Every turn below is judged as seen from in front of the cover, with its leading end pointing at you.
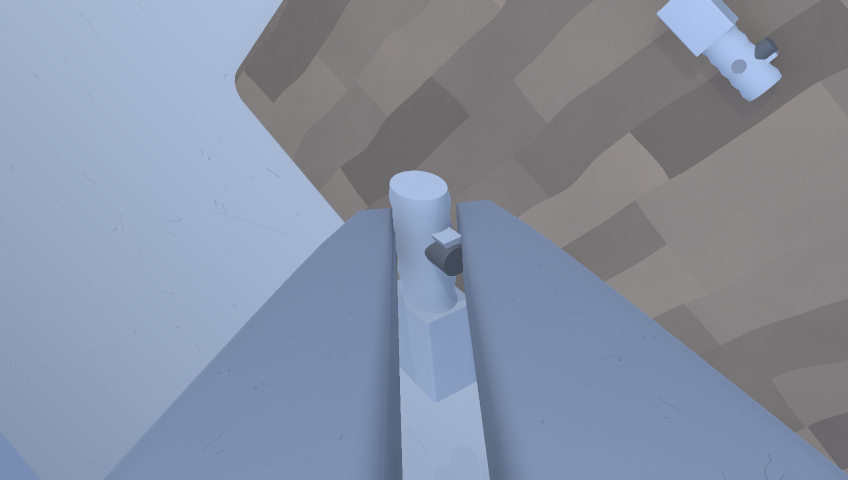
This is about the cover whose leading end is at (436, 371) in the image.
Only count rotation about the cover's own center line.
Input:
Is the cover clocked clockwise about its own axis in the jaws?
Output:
yes
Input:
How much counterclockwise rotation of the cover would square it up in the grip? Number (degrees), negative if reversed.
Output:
30
